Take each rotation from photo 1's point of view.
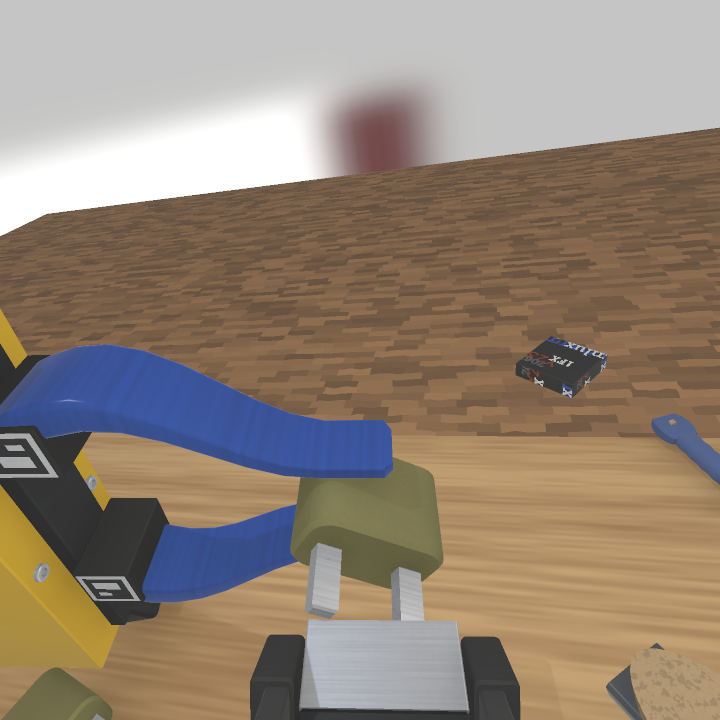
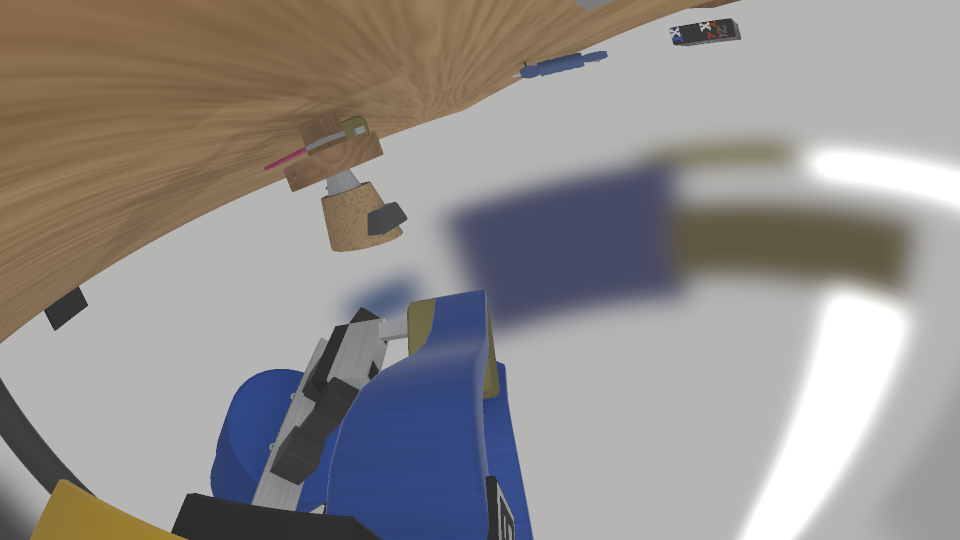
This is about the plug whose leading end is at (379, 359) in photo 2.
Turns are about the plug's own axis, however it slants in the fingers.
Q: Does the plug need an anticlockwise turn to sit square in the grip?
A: Yes

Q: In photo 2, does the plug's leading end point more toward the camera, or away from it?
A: Away
